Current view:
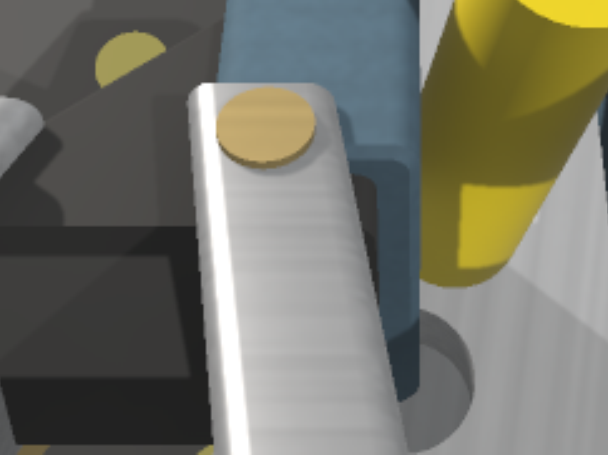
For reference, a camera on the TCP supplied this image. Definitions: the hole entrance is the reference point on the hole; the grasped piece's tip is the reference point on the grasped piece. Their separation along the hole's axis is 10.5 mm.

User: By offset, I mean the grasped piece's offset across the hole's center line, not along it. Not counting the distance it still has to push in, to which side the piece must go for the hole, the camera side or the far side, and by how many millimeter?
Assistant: To the camera side, 8 mm.
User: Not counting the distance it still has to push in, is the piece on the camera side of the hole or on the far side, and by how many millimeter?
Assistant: On the far side, 8 mm.
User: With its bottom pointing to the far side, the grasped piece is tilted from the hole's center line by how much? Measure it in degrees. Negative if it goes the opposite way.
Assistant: 0
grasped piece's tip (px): [451, 218]
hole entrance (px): [401, 378]
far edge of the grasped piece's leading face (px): [452, 152]
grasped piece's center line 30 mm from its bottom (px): [540, 26]
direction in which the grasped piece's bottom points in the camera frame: [-0.14, 0.53, 0.84]
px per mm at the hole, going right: 14.0
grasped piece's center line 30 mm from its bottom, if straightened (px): [462, 19]
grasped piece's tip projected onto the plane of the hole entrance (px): [448, 269]
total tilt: 8°
